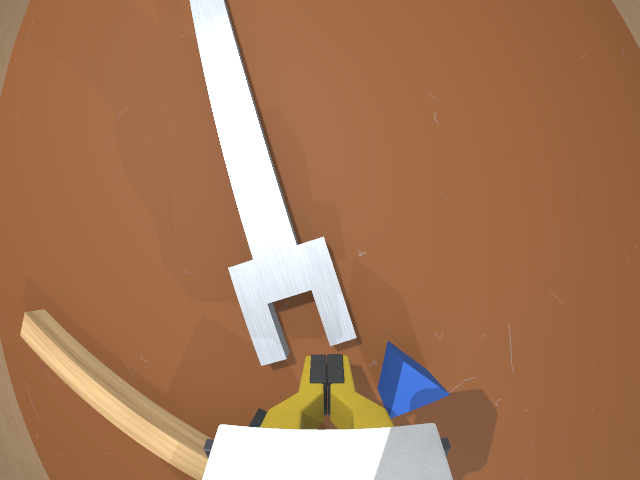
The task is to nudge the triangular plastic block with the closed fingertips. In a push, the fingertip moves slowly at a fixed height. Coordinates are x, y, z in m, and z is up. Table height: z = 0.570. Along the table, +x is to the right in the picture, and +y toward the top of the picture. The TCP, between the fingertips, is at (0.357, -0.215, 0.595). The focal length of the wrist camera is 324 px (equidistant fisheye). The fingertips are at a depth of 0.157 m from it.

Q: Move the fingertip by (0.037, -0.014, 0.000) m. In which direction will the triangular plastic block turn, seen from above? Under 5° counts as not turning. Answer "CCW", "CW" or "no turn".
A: CCW

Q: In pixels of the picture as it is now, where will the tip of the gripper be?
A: (396, 394)

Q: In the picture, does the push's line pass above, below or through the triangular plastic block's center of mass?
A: Below it
